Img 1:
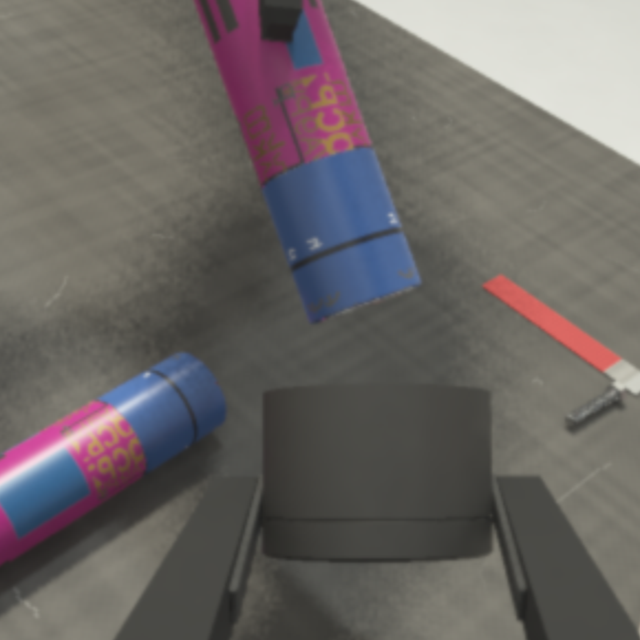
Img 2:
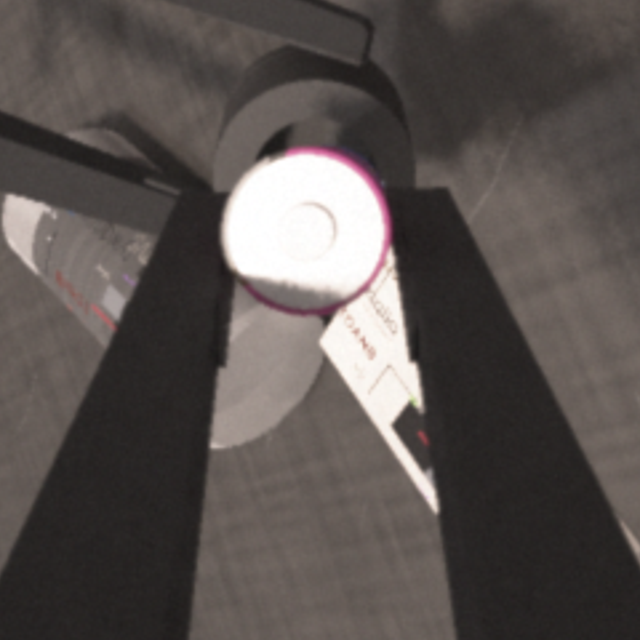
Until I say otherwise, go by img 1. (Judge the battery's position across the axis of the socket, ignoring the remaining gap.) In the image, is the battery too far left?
Yes

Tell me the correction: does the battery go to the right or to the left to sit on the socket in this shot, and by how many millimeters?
To the right, 2 millimeters

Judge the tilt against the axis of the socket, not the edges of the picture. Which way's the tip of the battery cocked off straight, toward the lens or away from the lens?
Away

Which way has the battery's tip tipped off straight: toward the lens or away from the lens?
Away from the lens, by 7.6°.

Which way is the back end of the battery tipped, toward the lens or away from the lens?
Toward the lens

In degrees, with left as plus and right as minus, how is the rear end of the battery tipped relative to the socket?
+19.5°

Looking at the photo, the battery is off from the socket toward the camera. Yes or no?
No

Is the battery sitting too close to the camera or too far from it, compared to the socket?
Too far

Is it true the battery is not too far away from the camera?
No
